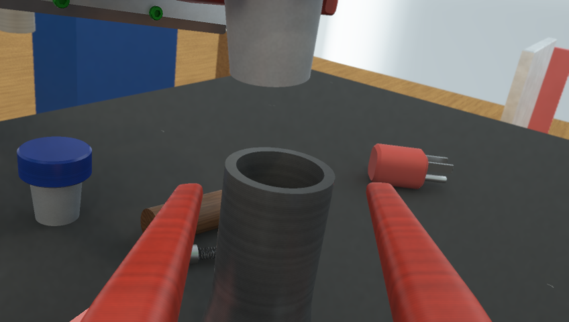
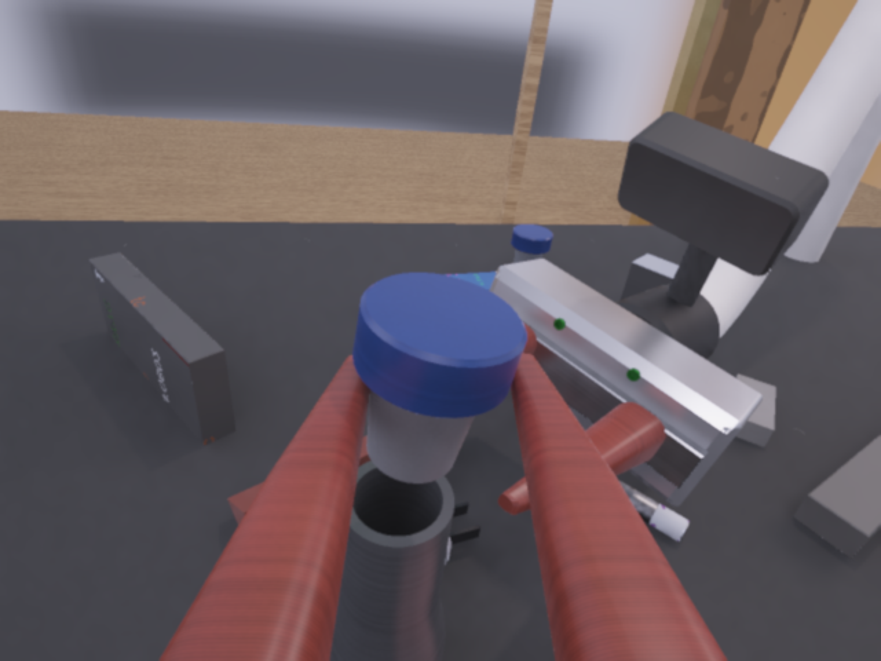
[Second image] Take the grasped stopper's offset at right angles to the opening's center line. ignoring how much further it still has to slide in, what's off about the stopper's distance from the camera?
it's too close
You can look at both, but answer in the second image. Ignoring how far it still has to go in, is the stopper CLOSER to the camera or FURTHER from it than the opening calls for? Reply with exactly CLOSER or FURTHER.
CLOSER
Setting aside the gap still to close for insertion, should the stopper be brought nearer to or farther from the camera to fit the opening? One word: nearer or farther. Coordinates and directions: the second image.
farther
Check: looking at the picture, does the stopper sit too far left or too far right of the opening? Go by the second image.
Too far right
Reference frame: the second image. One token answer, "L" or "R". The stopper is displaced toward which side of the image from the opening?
R
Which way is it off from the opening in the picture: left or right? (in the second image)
Right
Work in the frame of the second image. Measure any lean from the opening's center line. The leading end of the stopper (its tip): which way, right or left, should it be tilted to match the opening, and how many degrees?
Right, 7°
